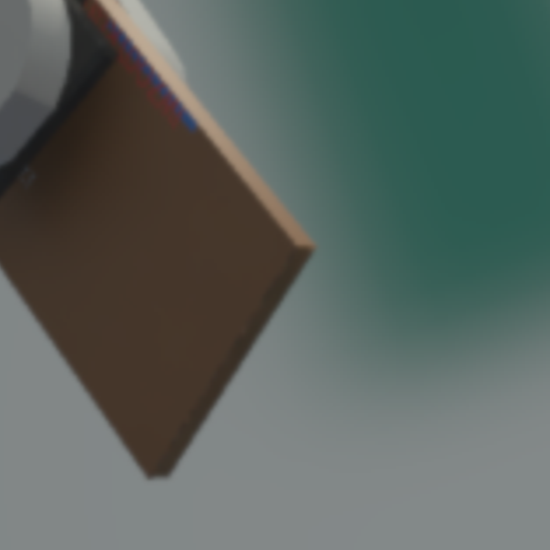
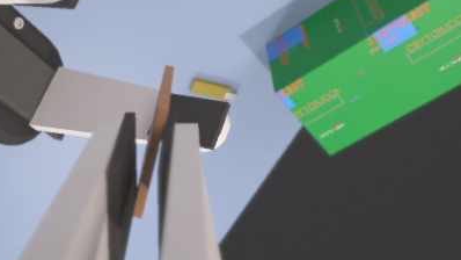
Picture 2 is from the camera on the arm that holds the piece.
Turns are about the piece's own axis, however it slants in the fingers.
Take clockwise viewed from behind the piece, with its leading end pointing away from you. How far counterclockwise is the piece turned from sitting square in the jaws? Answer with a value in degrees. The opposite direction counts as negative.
-14
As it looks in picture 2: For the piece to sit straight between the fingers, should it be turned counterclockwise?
Yes
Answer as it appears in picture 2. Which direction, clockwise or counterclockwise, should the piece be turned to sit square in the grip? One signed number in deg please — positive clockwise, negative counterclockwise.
-14
